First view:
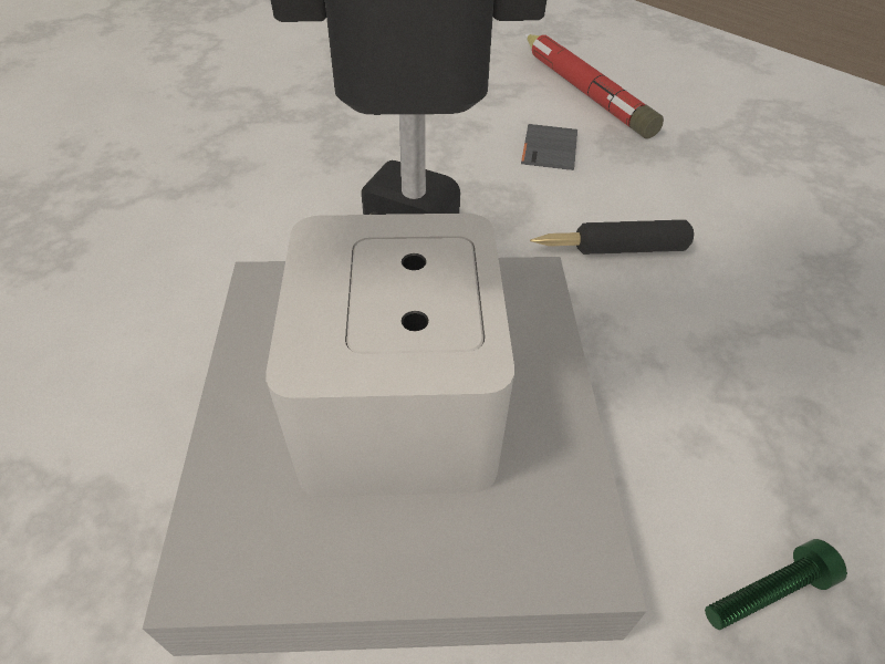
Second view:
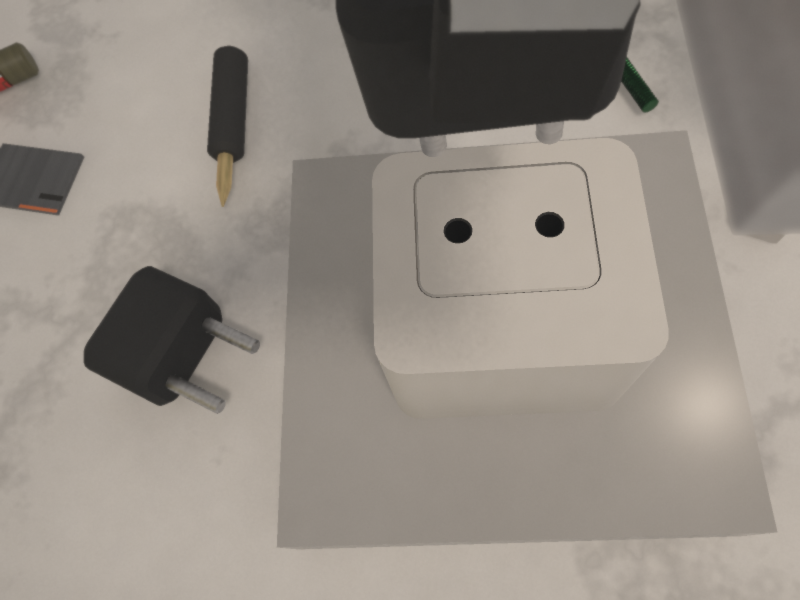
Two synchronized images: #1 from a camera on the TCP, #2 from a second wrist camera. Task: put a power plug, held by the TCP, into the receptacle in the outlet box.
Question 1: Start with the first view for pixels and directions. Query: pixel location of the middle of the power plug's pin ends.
(413, 166)
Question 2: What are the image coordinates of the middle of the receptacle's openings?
(414, 290)
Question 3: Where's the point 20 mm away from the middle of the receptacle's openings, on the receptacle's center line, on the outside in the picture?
(412, 220)
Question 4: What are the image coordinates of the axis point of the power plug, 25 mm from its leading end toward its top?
(410, 33)
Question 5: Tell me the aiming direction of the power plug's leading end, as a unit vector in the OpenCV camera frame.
[-0.01, 0.70, 0.71]
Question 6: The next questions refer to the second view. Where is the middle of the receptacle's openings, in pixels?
(503, 227)
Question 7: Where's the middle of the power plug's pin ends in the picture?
(491, 141)
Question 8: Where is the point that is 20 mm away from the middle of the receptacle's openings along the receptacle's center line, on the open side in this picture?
(509, 175)
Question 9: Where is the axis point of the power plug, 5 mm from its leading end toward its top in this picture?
(490, 123)
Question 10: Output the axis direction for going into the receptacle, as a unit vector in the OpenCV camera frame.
[0.09, 0.37, 0.92]
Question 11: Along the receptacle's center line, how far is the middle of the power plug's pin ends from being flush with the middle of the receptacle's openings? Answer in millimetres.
30 mm
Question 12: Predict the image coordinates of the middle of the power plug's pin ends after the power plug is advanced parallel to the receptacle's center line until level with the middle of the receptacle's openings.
(486, 227)
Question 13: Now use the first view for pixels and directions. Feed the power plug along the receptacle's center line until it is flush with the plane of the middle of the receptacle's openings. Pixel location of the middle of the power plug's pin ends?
(415, 278)
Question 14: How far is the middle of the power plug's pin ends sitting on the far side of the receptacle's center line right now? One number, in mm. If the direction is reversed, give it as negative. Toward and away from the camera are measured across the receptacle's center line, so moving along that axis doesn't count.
+4
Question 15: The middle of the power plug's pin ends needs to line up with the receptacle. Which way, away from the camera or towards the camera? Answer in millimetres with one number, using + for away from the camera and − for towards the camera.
-4
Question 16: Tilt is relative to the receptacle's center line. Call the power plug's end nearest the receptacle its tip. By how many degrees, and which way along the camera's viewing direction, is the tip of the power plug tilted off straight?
4° toward the camera
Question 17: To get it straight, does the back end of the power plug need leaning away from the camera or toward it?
Toward the camera
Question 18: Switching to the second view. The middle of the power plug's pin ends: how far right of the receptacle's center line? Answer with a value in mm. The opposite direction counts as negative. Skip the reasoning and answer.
-4
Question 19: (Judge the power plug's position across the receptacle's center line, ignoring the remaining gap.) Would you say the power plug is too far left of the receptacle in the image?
Yes
